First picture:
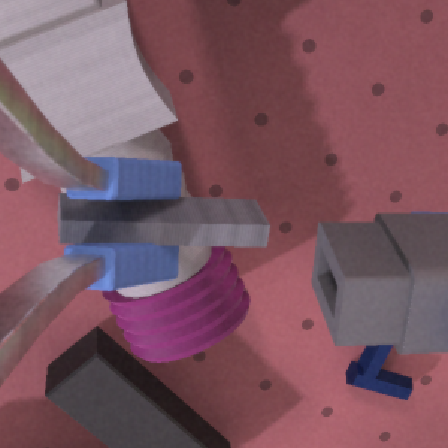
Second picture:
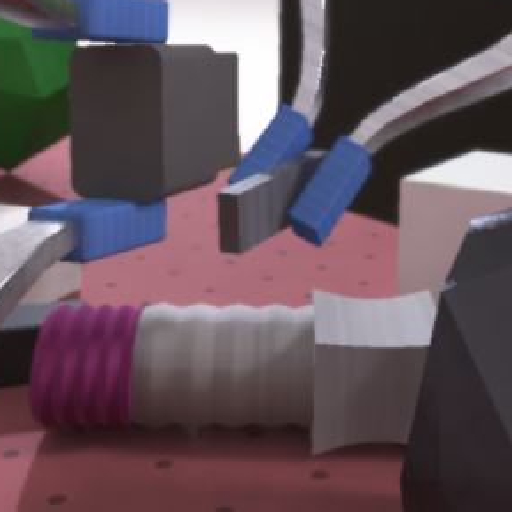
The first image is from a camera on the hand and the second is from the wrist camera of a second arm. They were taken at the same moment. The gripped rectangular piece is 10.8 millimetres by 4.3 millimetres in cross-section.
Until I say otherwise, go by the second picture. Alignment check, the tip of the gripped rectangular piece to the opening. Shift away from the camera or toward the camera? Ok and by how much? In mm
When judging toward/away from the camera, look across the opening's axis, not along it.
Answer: Toward, 6.0 mm
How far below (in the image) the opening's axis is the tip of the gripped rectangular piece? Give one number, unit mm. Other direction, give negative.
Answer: 19.8
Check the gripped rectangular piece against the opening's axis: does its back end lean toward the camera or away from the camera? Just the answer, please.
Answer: Toward
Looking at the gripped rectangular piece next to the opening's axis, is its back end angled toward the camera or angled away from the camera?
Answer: Toward
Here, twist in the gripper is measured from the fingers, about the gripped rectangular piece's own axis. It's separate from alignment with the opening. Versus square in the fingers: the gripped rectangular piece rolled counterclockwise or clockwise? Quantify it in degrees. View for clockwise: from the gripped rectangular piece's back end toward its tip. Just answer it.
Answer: Clockwise, 23.1 deg
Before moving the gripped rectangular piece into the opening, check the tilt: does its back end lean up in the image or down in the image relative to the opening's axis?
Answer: Up
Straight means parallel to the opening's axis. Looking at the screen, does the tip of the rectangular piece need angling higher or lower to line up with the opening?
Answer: Higher
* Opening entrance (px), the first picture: (326, 281)
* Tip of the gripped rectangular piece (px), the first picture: (261, 222)
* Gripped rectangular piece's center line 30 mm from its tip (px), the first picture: (89, 218)
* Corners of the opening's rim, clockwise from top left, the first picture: (320, 246), (337, 286), (333, 318), (317, 277)
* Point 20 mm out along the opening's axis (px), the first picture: (201, 283)
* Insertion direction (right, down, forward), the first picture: [0.97, 0.02, 0.22]
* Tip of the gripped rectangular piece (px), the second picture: (228, 223)
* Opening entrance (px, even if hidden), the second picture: (206, 108)
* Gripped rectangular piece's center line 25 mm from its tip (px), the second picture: (297, 188)
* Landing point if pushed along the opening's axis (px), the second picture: (207, 232)
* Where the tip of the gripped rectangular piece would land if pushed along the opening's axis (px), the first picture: (302, 222)
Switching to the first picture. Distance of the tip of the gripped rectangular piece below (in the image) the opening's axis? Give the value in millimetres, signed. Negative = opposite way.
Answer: -10.0
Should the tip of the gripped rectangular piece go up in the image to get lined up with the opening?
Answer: No
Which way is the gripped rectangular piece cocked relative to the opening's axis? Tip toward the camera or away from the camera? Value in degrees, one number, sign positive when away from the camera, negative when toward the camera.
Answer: 6.8
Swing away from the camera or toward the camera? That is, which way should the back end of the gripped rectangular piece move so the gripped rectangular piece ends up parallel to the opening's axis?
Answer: Away
